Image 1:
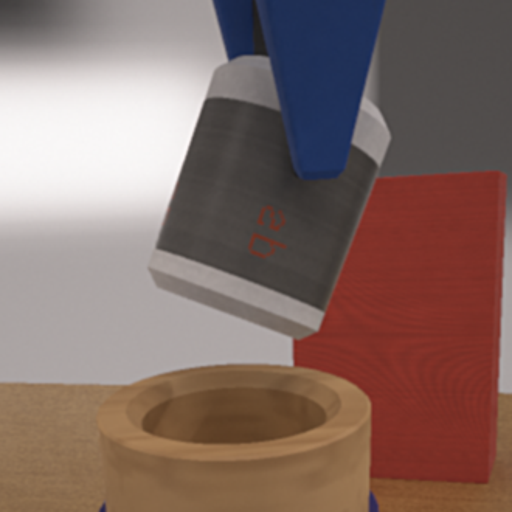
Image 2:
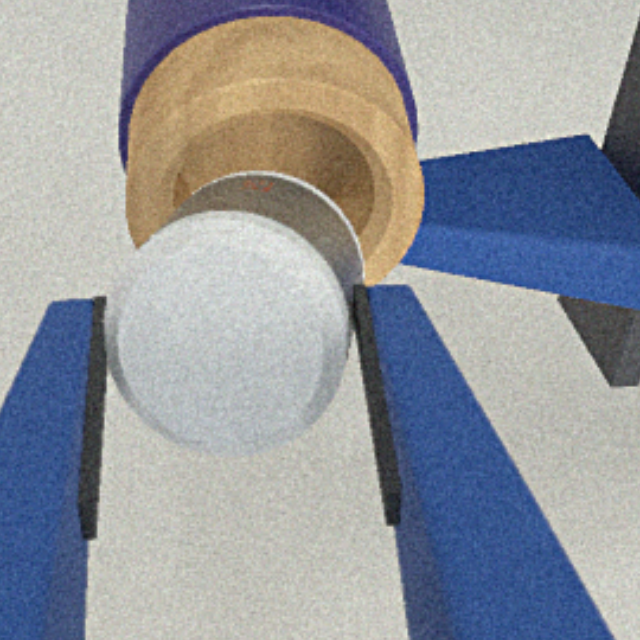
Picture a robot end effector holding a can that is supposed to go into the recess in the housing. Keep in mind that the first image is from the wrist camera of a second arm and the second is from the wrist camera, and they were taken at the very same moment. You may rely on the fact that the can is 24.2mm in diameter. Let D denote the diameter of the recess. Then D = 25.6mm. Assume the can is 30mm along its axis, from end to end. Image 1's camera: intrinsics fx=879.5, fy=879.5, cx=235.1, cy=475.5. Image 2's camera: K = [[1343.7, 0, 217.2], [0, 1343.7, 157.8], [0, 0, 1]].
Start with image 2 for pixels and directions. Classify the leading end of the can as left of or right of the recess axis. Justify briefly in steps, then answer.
Leading end at (262, 268), recess at (274, 208)
Gap along the axis ≈ 12.0 mm
Pushed straight in, it lands at (257, 208)
Its miss has a component of 17.0 px left
Scale that way ≈ 7.98 px/mm
Offset = 17.0 / 7.98 = 2.1 mm
Answer: Left

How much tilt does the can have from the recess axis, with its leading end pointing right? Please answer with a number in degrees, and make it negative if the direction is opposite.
9

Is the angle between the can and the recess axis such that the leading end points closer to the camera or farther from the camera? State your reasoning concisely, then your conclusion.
Leading end at (262, 268)
20 mm back along its center line: (235, 317)
If it were straight, that would be at (272, 387)
The difference has a component of 59.5 px closer to the camera
At about 7.16 px/mm, that's 59.5 / 7.16 = 8.3 mm
Its back end leans asin(8.3 / 20) = 25° that way, so its leading end points farther from the camera
Answer: Farther
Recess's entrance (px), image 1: (233, 403)
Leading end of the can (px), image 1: (228, 313)
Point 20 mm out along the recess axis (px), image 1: (227, 256)
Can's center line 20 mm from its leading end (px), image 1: (280, 167)
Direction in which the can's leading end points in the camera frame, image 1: [-0.34, 0.92, 0.17]
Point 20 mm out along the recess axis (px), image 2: (285, 312)
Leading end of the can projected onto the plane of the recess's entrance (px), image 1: (231, 398)

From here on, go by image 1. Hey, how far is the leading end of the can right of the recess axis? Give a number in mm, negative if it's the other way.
-0.2

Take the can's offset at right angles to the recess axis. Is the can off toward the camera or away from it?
away
